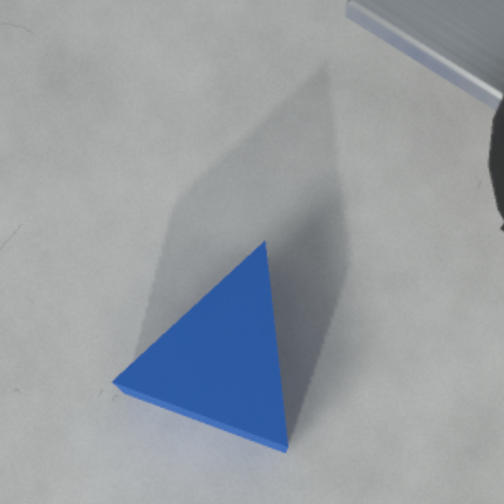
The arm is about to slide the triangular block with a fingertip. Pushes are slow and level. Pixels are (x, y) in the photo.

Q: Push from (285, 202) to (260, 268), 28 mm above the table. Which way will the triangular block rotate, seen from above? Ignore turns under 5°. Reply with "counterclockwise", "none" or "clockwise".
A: none
